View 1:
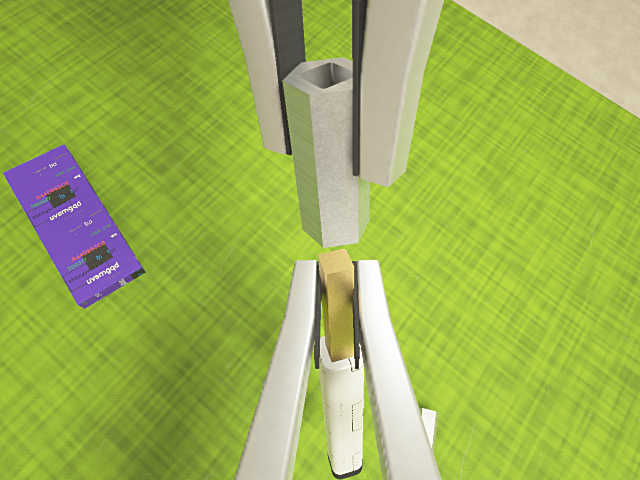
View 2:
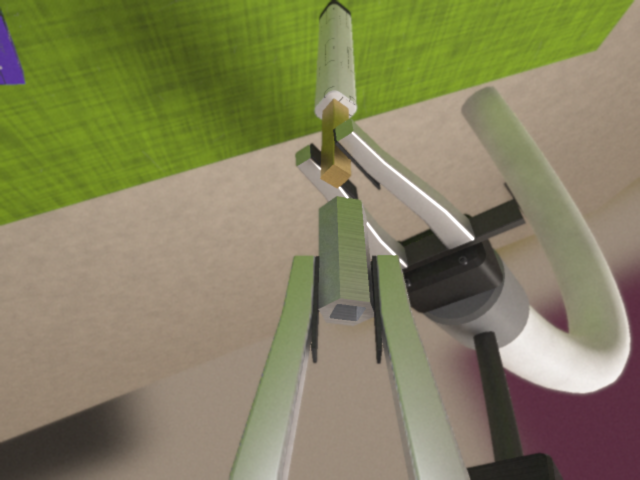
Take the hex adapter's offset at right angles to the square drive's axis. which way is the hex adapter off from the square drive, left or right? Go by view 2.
right

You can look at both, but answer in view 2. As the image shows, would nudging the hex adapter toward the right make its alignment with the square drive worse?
Yes

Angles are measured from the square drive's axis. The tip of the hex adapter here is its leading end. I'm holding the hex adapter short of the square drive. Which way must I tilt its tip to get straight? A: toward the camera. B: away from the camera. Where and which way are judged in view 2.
B

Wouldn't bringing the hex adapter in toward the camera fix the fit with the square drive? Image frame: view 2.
Yes

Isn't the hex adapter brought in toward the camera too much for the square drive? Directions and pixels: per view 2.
No

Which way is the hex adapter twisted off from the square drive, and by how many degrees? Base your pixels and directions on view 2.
Counterclockwise, 22.4°
